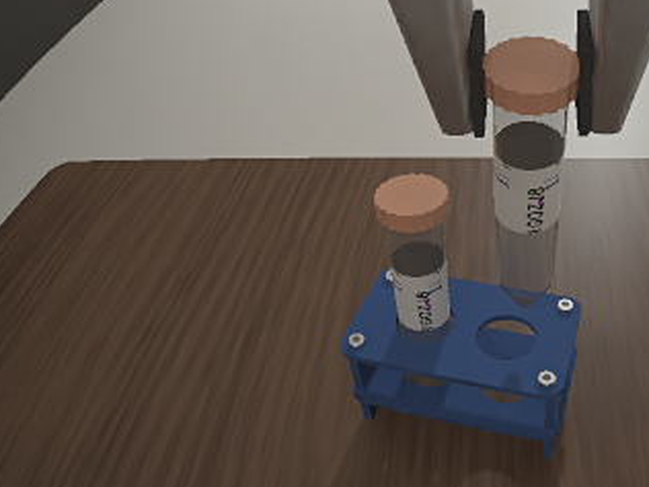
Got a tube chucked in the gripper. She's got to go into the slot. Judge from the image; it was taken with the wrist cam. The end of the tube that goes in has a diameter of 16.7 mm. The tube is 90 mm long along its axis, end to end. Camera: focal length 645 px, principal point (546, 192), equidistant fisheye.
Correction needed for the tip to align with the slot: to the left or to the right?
Left
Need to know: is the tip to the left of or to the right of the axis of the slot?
Right
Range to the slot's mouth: 20.5 cm
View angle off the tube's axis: 33°
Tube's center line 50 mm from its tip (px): (527, 193)
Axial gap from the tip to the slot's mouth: 10 mm
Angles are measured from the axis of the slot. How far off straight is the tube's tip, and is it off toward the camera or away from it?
13°, away from the camera
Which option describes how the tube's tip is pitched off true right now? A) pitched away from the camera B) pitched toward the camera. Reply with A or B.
A
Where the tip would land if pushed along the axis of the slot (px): (524, 325)
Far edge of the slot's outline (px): (506, 314)
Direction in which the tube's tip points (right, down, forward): [-0.04, 0.68, 0.73]
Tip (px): (524, 302)
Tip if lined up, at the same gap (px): (506, 313)
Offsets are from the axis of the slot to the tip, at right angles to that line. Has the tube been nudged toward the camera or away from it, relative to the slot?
Away from it
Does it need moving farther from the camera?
No.
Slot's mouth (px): (506, 336)
